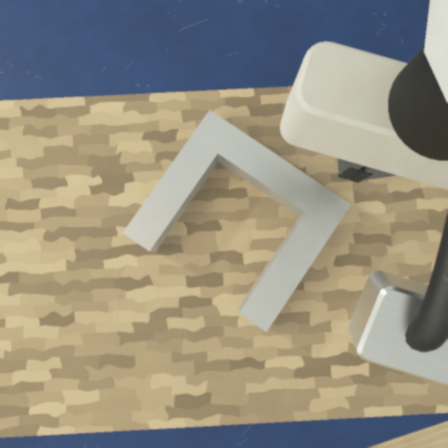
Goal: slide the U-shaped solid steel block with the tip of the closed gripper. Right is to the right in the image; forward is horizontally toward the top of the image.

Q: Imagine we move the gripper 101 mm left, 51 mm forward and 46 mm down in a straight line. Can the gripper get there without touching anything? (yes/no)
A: no
